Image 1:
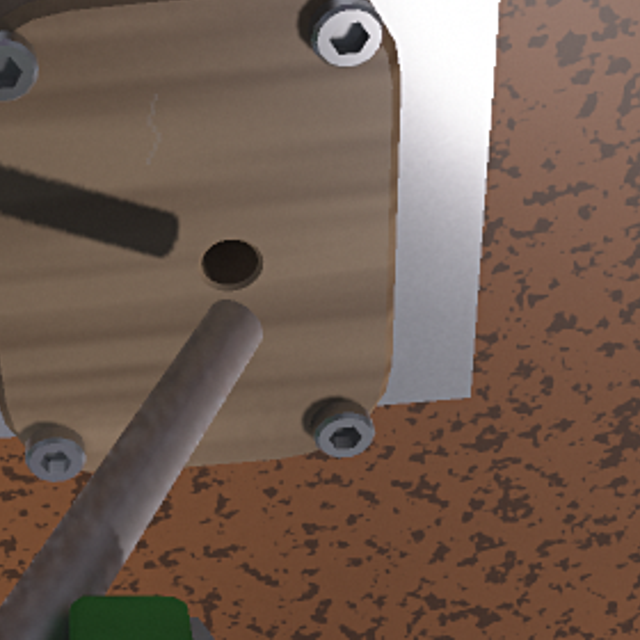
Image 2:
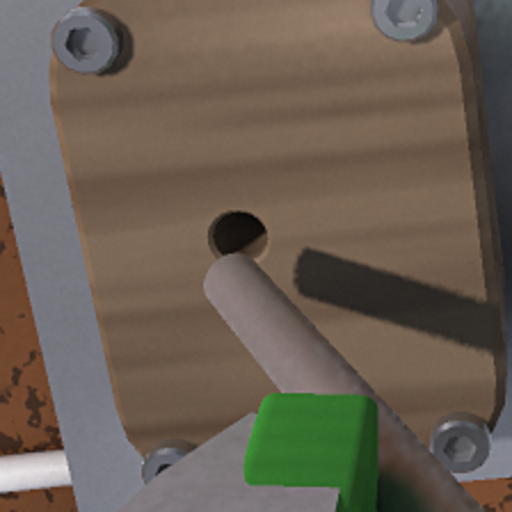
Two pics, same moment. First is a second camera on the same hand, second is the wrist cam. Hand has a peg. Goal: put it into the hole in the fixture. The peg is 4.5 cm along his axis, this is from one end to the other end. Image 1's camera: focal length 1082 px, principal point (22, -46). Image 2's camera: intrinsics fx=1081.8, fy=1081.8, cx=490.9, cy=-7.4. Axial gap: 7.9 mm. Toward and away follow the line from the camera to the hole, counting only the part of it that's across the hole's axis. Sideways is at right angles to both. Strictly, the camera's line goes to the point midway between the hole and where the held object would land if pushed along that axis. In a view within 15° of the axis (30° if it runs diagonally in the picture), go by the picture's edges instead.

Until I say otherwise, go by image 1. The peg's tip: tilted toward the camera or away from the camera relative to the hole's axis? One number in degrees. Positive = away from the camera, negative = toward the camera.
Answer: 10
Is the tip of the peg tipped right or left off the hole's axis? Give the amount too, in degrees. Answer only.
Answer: 32° right
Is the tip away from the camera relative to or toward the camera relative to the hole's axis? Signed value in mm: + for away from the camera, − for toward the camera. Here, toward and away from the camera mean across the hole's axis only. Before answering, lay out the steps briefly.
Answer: Image 1: tip at (235, 324), hole at (230, 265)
Image 2: tip at (231, 279), hole at (239, 239)
Let g be the gap along the axis, d the offset away from image 1's camera, and s the offset to the right in image 1
s ≈ -1.0 mm
In image 1 it looks 5.0 mm out along the axis: 0.65 g + 0.76 d + 0.01 s = 5.0
In image 2 it looks 3.5 mm out along the axis: 0.49 g - 0.65 d + 0.58 s = 3.5
Solving: g = 8.0 mm, d = -0.2 mm
So: -0.2
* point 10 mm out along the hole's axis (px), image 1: (251, 341)
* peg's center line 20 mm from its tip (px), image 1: (129, 485)
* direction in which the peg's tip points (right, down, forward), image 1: [0.54, -0.33, 0.77]
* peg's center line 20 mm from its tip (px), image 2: (325, 390)
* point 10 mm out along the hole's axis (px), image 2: (214, 291)
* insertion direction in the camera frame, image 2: [0.00, -0.24, 0.97]
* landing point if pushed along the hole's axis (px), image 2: (249, 239)
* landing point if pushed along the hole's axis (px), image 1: (220, 265)
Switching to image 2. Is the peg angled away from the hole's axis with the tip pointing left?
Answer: yes
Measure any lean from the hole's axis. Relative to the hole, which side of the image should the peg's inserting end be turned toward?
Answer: Right
